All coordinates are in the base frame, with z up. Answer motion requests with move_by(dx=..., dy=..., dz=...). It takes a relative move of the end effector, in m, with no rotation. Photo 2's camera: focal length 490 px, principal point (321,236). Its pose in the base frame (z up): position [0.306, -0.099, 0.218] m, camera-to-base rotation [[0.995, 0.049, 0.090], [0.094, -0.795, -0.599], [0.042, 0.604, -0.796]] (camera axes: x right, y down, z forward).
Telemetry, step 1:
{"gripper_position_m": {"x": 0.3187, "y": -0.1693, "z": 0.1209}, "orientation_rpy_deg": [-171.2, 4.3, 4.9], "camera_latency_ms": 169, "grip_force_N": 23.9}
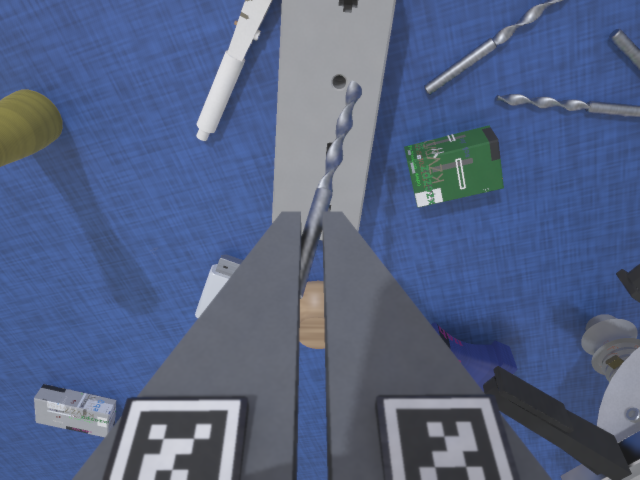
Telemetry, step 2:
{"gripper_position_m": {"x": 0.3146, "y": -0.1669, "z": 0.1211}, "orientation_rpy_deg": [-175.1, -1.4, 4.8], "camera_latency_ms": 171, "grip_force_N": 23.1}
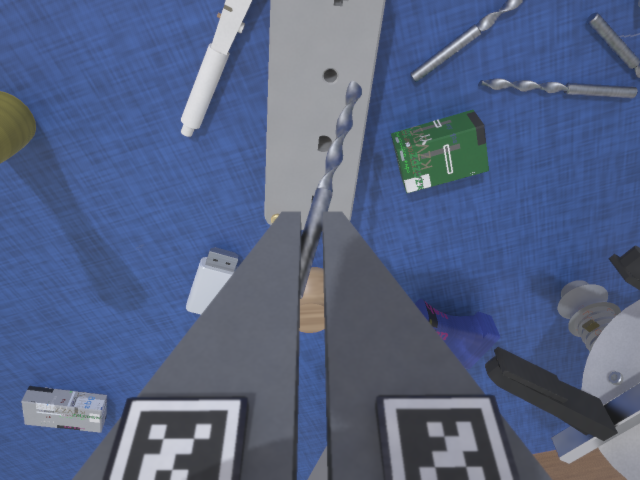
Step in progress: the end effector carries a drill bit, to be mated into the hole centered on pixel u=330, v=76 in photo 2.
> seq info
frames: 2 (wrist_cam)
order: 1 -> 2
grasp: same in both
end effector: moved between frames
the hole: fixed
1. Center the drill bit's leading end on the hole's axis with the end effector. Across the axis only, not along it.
move_by(dx=-0.0047, dy=-0.0082, dz=0.0000)
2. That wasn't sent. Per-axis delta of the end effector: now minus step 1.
{"x": -0.0041, "y": 0.0024, "z": 0.0002}
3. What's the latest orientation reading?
[-175.1, -1.4, 4.8]
